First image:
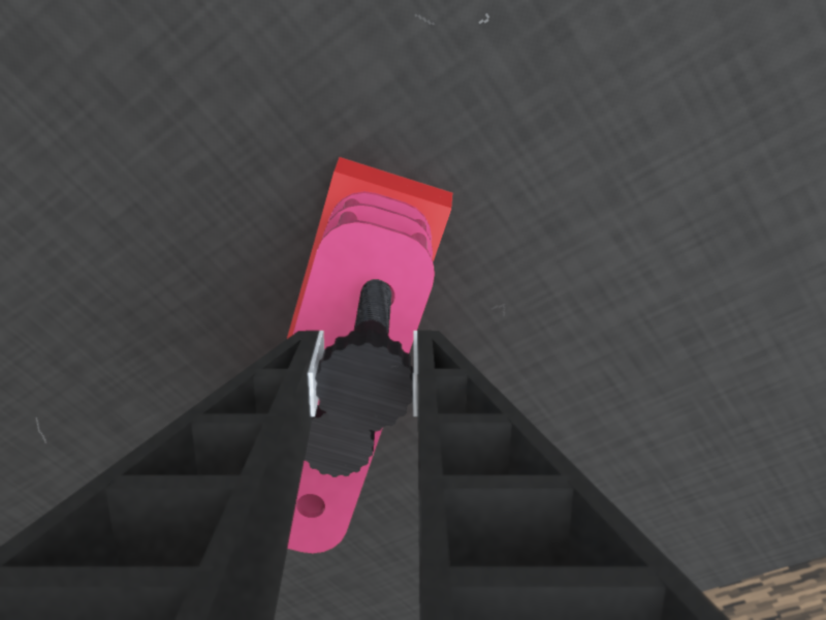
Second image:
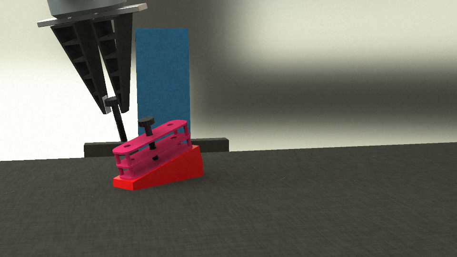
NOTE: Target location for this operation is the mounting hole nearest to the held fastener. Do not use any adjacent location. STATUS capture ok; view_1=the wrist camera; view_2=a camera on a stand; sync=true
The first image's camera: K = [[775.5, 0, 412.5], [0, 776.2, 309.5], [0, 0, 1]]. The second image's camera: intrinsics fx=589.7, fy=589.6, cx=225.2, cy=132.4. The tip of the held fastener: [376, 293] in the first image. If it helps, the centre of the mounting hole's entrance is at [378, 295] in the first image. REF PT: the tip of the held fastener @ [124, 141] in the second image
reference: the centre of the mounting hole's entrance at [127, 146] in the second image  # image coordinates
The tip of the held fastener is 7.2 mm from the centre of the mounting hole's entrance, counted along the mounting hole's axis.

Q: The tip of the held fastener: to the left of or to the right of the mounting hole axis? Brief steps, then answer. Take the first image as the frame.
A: Tip at [376, 293], mounting hole at [378, 295]
Gap along the axis ≈ 7.2 mm
Pushed straight in, it lands at [377, 283]
Its miss has a component of 3.0 px left
Scale that way ≈ 3.84 px/mm
Offset = 3.0 / 3.84 = 0.8 mm
So: left
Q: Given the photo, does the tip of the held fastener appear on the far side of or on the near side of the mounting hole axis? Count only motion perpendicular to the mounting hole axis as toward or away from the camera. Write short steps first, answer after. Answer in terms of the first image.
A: The first image: tip at [376, 293], mounting hole at [378, 295]
The second image: tip at [124, 141], mounting hole at [127, 146]
Let g be the gap along the axis, d the offset away from the first image's camera, and s the offset to the right in the first image
s ≈ -0.8 mm
In the first image it looks -0.6 mm out along the axis: 0.36 g + 0.93 d = -0.6
In the second image it looks 6.0 mm out along the axis: 0.95 g + 0.21 d + 0.21 s = 6.0
Solving: g = 7.3 mm, d = -3.5 mm
So: near side
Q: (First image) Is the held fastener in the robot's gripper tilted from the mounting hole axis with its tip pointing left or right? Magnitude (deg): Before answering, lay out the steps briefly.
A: Tip at [376, 293]
50 mm back along its center line: [364, 385]
If it were straight, that would be at [364, 385]
The difference has a component of 0.0 px right
At about 5.22 px/mm, that's 0.0 / 5.22 = 0.0 mm
Its rear end leans asin(0.0 / 50) = 0° that way
So: 0°
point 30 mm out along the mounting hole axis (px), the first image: [373, 343]
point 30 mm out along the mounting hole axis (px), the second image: [120, 121]
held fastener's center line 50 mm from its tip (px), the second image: [113, 99]
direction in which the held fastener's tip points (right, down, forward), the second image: [0.19, 0.93, 0.31]
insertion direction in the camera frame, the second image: [0.19, 0.93, 0.31]
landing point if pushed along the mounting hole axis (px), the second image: [125, 147]
